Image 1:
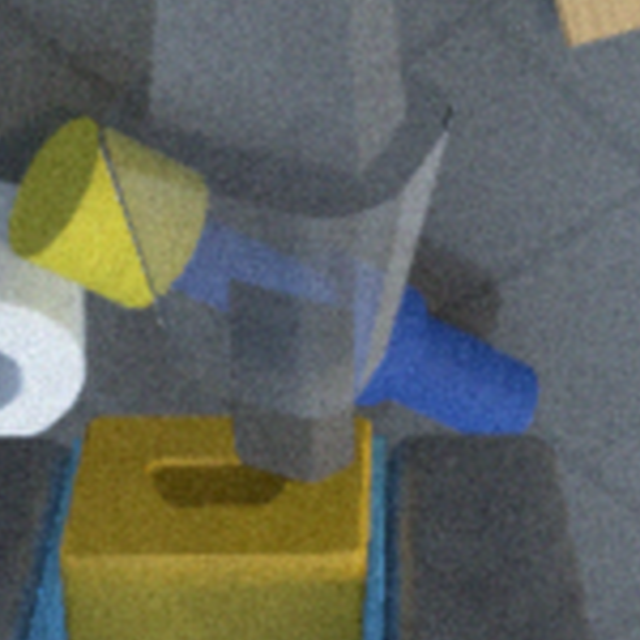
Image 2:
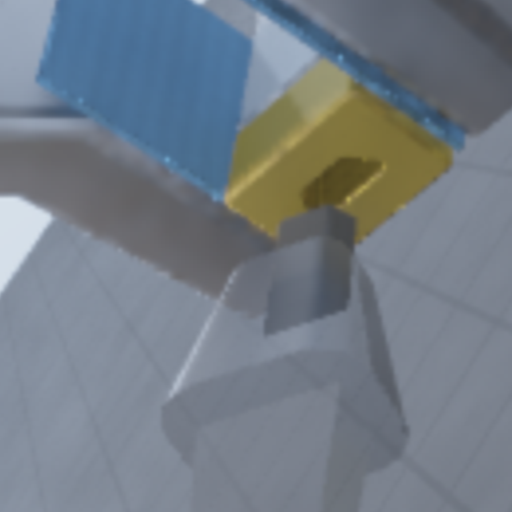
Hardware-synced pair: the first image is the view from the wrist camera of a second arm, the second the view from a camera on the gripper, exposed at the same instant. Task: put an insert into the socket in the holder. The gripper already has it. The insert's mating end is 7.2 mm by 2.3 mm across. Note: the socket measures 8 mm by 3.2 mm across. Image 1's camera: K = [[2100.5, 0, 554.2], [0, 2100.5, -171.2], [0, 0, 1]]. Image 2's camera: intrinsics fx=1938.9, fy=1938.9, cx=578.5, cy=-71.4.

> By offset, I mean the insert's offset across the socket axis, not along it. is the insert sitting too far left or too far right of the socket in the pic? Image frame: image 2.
too far left
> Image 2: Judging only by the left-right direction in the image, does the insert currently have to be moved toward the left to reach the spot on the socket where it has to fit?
No
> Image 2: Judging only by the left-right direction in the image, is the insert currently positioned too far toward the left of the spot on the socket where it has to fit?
Yes
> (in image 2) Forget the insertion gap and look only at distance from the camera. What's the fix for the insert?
Move it toward the camera.
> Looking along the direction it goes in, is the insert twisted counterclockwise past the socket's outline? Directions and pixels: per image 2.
No.
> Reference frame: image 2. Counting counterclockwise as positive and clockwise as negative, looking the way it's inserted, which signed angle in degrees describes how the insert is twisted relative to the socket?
-22°
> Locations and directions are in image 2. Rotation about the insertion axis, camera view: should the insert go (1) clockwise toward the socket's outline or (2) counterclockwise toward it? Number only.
2
